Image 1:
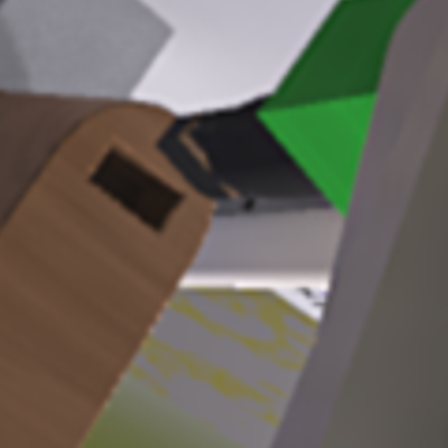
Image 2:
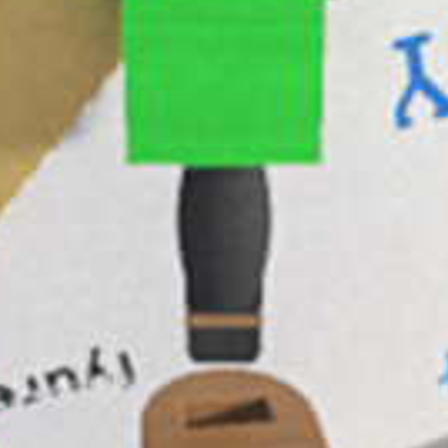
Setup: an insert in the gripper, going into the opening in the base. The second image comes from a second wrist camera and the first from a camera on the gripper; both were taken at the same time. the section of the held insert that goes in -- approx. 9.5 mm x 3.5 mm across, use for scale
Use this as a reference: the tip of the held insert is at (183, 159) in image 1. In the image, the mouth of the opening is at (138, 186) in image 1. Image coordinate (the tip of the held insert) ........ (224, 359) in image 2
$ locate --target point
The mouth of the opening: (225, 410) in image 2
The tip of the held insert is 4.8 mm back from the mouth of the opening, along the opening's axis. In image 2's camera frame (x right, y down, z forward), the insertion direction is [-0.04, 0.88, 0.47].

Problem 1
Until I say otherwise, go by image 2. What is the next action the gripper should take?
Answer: Swing the insert's tail end 2 degrees right and 10 degrees to the near side, pivoting on its tip. Twist it 9 degrees counterclockwise, as seen from its tail end. Shift the insert 0.5 mm right and 3.9 mm to the near side. Then guide it straight in.
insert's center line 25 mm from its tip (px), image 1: (342, 137)
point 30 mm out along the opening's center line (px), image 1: (303, 211)
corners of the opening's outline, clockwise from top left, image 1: (115, 140), (183, 194), (159, 232), (89, 178)
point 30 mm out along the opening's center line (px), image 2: (235, 200)
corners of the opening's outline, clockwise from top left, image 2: (179, 401), (265, 395), (272, 420), (184, 426)
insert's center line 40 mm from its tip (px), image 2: (224, 46)
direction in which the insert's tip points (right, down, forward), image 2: [0.00, 0.95, 0.31]
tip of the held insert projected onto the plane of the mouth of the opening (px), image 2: (222, 390)
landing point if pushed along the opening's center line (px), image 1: (159, 157)

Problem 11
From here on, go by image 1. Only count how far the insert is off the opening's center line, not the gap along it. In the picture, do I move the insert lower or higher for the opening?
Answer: Move it lower in the picture.

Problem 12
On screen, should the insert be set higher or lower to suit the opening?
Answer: lower
